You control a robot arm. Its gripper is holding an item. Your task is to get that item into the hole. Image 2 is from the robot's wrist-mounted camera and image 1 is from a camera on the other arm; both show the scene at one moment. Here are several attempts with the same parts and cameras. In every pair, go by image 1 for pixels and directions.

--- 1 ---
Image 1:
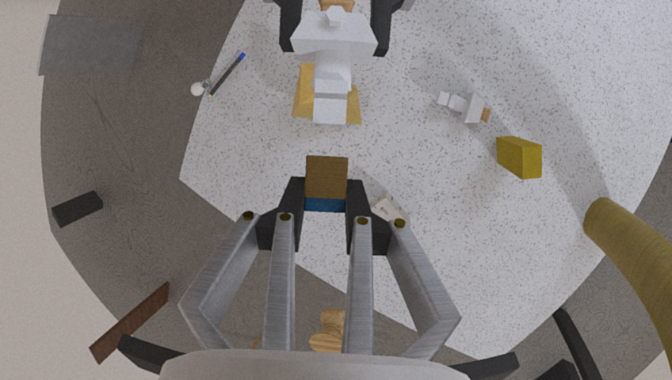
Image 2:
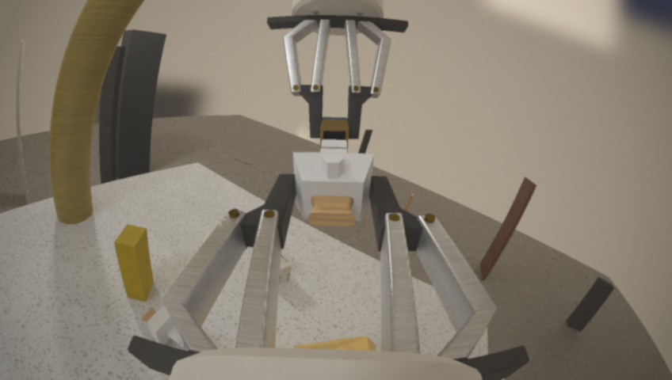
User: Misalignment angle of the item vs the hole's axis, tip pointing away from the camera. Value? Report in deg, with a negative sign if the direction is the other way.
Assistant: 0.0

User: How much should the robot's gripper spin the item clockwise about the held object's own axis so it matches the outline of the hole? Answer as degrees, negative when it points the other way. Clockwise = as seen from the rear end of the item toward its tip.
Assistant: 0.0

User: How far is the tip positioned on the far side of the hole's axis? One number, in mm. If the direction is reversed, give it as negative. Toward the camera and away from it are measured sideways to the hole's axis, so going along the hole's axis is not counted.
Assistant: 0.0

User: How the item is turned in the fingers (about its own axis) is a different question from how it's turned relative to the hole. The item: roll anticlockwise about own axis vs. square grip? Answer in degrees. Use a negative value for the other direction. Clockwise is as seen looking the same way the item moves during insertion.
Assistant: 0.0
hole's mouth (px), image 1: [327, 156]
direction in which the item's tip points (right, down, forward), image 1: [-0.05, 0.99, 0.13]

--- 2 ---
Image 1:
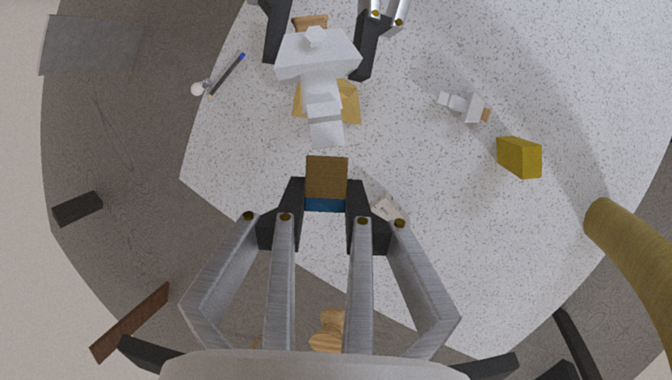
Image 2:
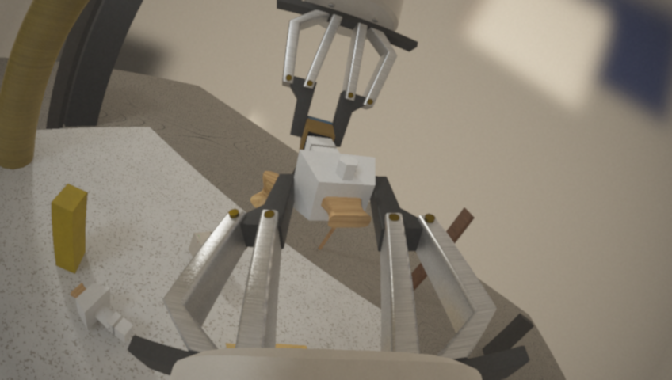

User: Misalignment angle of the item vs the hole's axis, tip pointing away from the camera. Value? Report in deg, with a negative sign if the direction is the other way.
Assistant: 0.9

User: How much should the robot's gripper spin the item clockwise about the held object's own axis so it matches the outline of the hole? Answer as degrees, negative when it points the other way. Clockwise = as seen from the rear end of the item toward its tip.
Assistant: 4.4

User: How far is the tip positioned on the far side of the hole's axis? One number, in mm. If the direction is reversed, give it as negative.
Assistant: 0.0

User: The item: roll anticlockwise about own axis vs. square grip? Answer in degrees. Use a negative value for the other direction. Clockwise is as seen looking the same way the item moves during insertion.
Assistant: -13.1
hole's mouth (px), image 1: [327, 156]
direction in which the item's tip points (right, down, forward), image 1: [0.14, 0.98, 0.15]

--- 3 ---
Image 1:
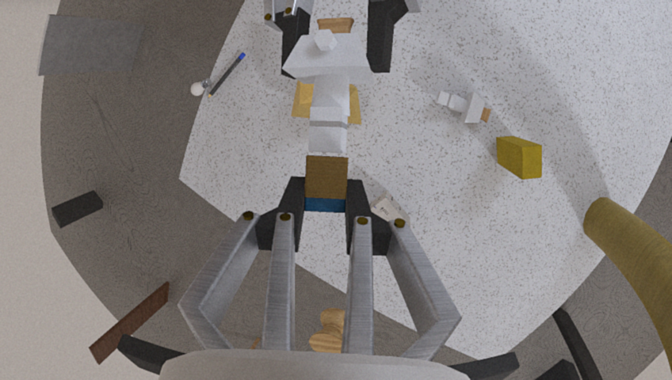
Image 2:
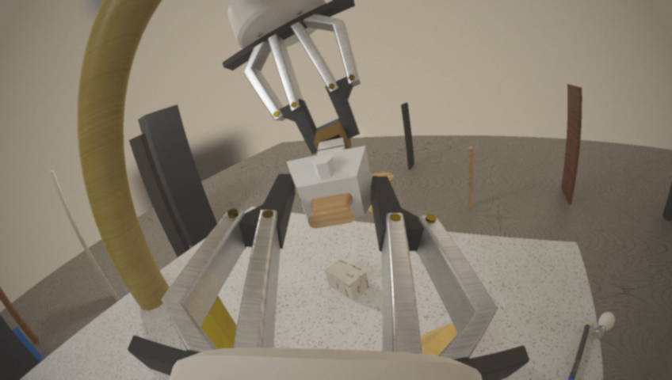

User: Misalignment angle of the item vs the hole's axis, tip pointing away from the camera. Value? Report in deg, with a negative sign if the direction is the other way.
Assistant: 1.2

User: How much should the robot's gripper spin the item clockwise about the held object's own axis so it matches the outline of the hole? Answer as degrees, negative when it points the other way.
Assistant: -13.2

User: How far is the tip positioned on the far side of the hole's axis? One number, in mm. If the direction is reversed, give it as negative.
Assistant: 0.1

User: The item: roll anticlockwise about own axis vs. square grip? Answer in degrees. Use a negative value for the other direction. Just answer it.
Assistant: 14.0
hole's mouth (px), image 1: [327, 156]
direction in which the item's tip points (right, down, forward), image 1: [-0.05, 0.99, 0.16]

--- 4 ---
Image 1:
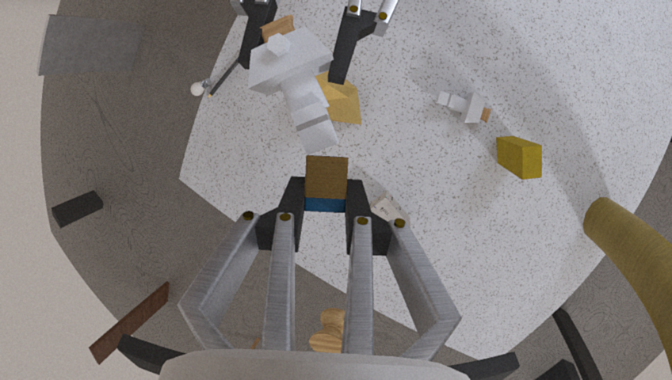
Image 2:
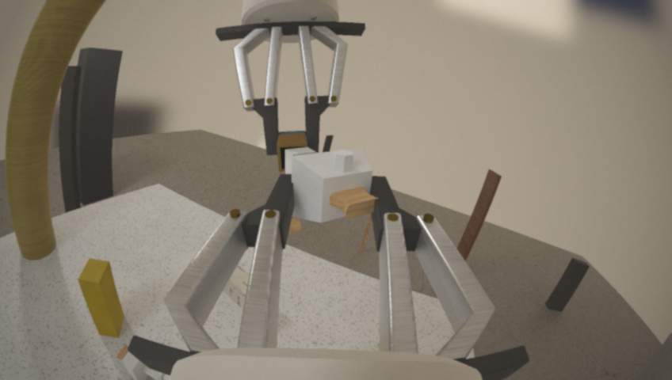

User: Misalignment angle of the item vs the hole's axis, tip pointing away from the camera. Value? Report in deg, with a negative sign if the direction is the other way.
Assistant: 4.2

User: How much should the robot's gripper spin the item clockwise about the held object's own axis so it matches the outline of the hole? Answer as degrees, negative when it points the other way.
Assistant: -5.4

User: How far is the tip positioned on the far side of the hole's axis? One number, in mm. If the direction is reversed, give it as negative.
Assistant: -0.4

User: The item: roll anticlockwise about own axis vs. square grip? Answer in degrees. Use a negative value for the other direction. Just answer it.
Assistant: -3.5
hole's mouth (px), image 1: [327, 156]
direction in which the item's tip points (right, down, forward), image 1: [0.36, 0.91, 0.21]

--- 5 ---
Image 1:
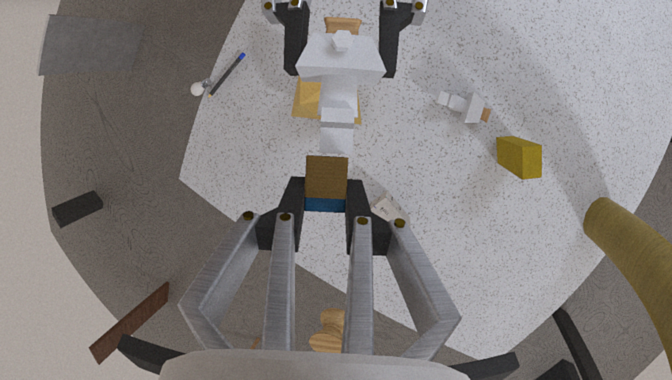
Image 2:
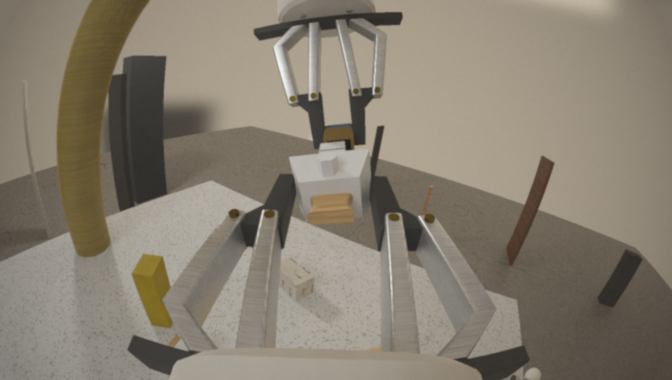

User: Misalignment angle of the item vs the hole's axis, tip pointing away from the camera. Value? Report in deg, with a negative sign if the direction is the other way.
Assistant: 2.6

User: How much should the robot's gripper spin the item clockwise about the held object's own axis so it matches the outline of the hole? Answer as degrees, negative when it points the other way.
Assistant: 0.3

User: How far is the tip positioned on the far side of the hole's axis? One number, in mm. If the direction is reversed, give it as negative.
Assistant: 0.2

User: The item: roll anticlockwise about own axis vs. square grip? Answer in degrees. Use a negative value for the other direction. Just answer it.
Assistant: 7.9
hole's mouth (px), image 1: [327, 156]
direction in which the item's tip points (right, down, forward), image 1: [-0.05, 0.98, 0.18]
